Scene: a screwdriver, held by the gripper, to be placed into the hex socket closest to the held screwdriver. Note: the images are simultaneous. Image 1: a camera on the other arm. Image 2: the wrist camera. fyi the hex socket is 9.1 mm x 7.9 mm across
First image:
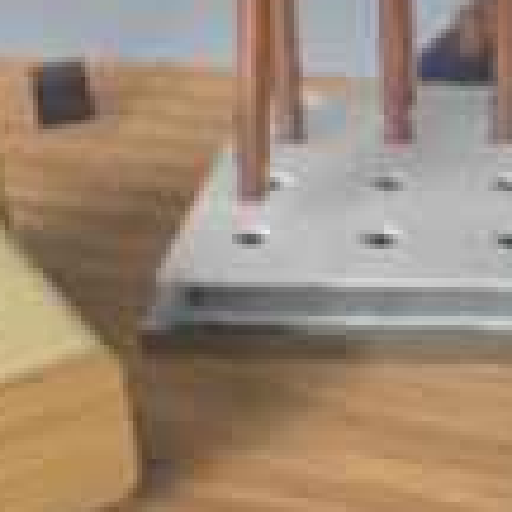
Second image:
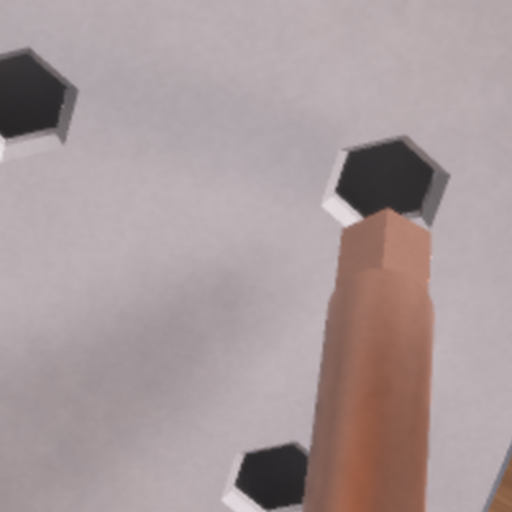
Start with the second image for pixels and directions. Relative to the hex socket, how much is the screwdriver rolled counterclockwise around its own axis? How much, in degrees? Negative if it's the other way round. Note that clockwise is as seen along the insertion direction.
15
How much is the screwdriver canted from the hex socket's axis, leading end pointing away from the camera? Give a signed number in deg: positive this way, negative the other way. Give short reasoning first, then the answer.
Leading end at (386, 249)
30 mm back along its center line: (367, 464)
If it were straight, that would be at (412, 478)
The difference has a component of 16.2 px towards the camera
At about 11.33 px/mm, that's 16.2 / 11.33 = 1.4 mm
Its rear end leans asin(1.4 / 30) = 3° that way, so its leading end points away from the camera
Final answer: 3
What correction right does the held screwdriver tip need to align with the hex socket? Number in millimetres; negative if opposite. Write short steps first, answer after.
Leading end at (386, 249), hex socket at (385, 190)
Gap along the axis ≈ 10.2 mm
Pushed straight in, it lands at (378, 185)
Its miss has a component of 5.9 px left
Scale that way ≈ 11.89 px/mm
Offset = 5.9 / 11.89 = 0.5 mm
Final answer: 0.5
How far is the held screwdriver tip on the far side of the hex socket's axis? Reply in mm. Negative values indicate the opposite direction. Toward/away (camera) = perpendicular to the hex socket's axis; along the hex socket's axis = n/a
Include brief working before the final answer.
The second image: leading end at (386, 249), hex socket at (385, 190)
The first image: leading end at (251, 197), hex socket at (252, 235)
Let g be the gap along the axis, d the offset away from the second image's camera, and s the offset to the right in the second image
s ≈ -0.5 mm
In the second image it looks 4.8 mm out along the axis: 0.51 g + 0.86 d = 4.8
In the first image it looks 9.0 mm out along the axis: 0.9 g + 0.43 d - 0.08 s = 9.0
Solving: g = 10.2 mm, d = -0.4 mm
Final answer: -0.4
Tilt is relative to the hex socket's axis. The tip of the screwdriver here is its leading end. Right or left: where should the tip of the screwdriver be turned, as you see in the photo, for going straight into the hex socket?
left
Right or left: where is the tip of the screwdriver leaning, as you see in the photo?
right
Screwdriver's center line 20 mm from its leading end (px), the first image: (253, 120)
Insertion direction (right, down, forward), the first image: [0.07, 0.87, 0.49]
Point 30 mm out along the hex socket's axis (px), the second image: (409, 397)
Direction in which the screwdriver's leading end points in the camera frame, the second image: [0.14, -0.52, 0.84]
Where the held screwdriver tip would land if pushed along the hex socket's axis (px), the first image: (254, 235)
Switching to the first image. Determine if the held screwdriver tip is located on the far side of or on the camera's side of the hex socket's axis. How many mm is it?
0.4 mm to the camera's side
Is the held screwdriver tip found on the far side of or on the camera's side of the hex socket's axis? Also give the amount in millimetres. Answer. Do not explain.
0.4 mm to the camera's side
